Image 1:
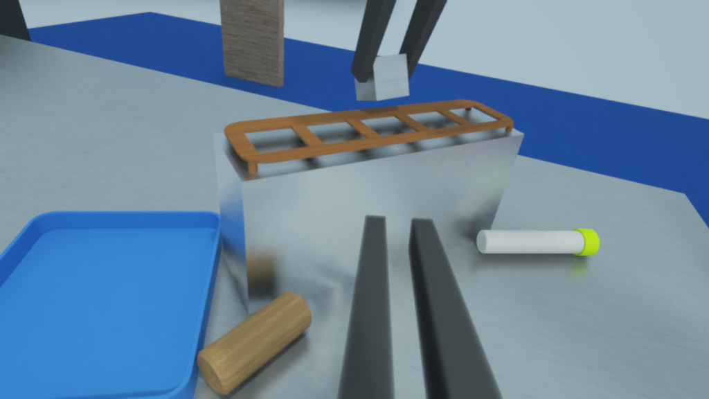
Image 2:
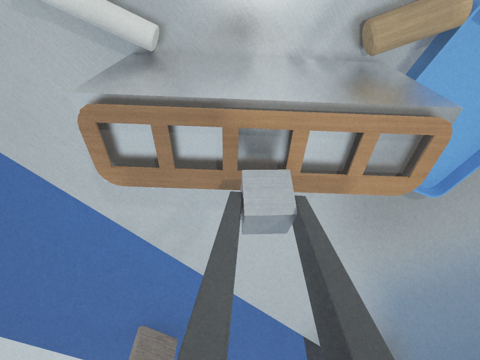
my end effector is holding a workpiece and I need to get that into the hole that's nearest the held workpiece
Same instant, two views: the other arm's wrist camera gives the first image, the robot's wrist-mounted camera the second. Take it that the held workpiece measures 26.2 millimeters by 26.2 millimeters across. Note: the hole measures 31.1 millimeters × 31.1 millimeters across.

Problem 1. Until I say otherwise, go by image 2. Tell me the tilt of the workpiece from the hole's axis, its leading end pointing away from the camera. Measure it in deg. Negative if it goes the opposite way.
-19
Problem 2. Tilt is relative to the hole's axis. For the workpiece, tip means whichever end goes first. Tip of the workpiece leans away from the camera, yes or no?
No
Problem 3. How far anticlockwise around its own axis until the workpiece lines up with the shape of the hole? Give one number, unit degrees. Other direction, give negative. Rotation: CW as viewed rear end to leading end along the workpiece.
0
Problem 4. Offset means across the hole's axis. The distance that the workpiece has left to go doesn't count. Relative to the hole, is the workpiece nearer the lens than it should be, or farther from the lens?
Farther
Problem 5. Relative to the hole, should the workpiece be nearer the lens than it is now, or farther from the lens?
Nearer
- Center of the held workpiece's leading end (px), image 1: (382, 98)
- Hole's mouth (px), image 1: (388, 124)
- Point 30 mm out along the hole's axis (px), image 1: (394, 81)
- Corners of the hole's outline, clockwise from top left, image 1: (357, 118), (394, 114), (419, 131), (381, 136)
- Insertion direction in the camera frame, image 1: [-0.10, 0.84, 0.54]
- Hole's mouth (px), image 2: (263, 152)
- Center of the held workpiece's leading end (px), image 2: (263, 182)
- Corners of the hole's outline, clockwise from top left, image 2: (238, 127), (293, 129), (285, 173), (237, 172)
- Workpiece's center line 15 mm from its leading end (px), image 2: (265, 205)
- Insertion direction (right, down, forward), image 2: [0.01, -0.63, 0.78]
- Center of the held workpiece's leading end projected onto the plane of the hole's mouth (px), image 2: (261, 167)
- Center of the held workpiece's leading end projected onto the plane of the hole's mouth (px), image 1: (379, 118)
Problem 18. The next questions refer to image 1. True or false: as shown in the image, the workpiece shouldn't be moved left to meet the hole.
True
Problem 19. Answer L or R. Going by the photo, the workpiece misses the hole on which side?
L
